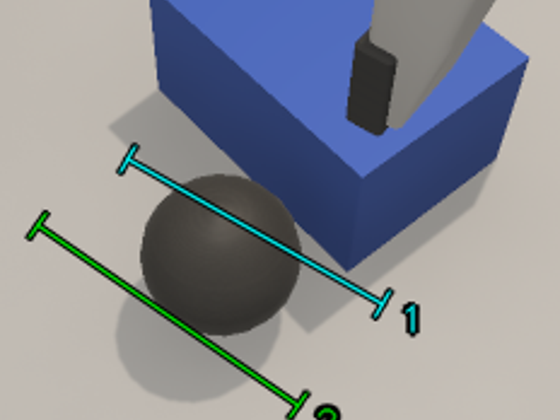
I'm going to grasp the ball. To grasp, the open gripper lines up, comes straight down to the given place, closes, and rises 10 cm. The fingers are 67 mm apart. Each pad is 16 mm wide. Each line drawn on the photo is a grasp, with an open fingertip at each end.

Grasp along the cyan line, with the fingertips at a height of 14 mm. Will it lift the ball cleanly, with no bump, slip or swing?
Yes
